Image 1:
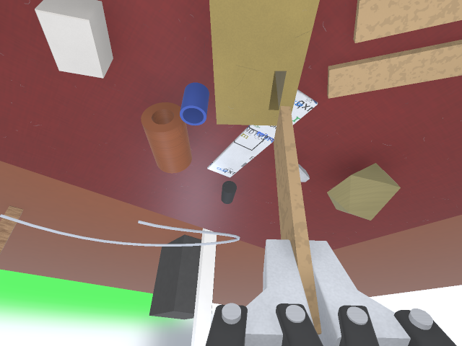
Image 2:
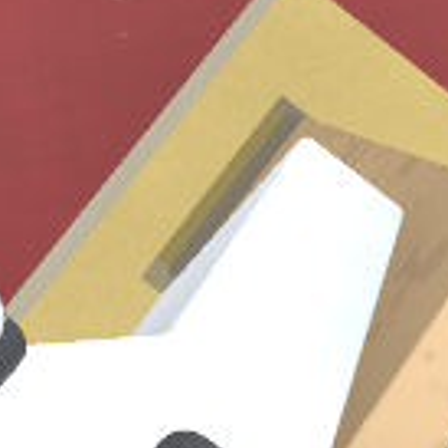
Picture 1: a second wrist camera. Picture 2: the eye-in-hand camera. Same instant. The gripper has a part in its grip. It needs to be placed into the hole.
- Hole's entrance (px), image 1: (276, 91)
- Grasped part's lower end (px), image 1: (281, 125)
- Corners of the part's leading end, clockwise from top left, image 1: (280, 105), (290, 106), (281, 141), (273, 141)
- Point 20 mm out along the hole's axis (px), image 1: (279, 116)
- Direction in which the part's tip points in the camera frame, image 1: [0.02, -0.82, 0.57]
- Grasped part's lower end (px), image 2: (246, 226)
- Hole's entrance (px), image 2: (232, 198)
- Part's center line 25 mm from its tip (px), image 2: (271, 256)
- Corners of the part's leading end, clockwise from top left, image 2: (303, 116), (335, 141), (186, 341), (152, 316)
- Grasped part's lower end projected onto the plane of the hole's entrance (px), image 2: (226, 202)
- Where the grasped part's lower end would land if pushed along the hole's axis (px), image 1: (277, 90)

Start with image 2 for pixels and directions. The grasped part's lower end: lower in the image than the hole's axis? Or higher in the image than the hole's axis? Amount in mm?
0 mm

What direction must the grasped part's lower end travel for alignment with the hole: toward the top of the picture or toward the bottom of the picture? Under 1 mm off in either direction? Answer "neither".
neither

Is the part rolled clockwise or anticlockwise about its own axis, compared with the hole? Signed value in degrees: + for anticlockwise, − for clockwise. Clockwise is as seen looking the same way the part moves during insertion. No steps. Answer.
0

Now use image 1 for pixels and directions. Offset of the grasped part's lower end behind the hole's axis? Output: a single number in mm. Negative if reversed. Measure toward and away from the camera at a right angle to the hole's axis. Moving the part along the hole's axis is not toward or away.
-1

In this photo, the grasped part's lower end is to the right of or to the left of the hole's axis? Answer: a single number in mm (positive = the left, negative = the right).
0
